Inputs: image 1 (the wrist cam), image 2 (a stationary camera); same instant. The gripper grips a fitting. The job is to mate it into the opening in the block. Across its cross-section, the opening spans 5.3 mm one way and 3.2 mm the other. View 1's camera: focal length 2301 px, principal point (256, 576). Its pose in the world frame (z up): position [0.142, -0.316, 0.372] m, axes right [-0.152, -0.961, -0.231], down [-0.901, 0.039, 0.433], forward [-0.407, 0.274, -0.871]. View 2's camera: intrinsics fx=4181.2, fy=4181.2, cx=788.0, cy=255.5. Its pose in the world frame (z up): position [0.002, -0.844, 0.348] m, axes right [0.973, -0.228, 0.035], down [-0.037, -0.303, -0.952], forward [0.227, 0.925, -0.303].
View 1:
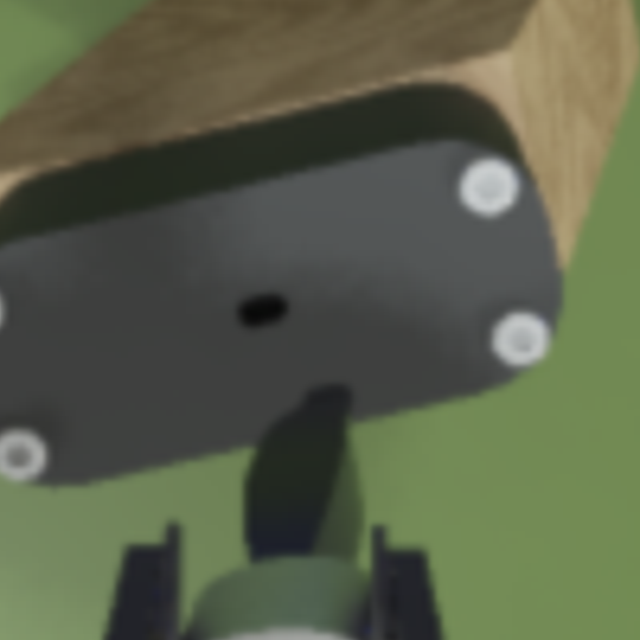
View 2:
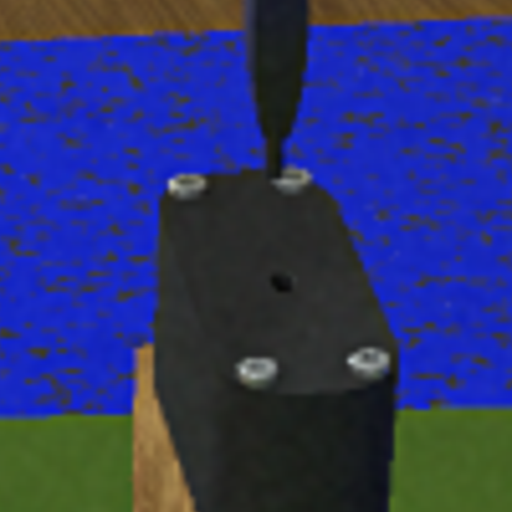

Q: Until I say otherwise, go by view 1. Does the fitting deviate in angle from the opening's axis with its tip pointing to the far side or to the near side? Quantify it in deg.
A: 2° to the near side

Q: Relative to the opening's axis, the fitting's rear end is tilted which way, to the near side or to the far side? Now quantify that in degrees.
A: 2° to the far side

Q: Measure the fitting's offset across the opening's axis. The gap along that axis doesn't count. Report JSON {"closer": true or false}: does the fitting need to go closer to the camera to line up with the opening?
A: {"closer": true}

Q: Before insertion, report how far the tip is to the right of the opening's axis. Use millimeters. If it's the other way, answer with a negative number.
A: 6.5

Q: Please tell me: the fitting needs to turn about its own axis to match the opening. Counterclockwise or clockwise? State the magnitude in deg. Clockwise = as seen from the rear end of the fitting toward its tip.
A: Hard to tell from this view: somewhere between 18° clockwise and 14° counterclockwise. A closer look or another angle would help.

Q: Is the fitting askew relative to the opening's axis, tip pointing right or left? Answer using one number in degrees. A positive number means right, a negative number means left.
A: 5

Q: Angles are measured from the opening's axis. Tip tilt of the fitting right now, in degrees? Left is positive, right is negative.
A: -5°

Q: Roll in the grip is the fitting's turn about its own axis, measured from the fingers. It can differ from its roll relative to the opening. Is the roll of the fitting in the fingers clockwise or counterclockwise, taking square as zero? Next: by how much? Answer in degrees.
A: Unclear from this view: somewhere between 12° clockwise and 20° counterclockwise. I'd look again from closer, or from another side.
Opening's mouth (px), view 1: (262, 310)
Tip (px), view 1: (328, 398)
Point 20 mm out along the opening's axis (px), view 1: (260, 371)
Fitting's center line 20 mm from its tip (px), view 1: (310, 480)
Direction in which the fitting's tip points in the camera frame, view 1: [0.11, -0.42, 0.90]
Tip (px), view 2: (273, 174)
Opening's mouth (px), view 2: (282, 282)
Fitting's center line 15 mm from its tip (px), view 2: (274, 78)
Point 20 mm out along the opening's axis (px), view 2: (289, 165)
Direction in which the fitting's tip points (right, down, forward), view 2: [-0.06, 0.91, 0.42]
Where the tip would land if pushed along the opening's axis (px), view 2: (267, 304)
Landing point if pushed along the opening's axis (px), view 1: (325, 329)
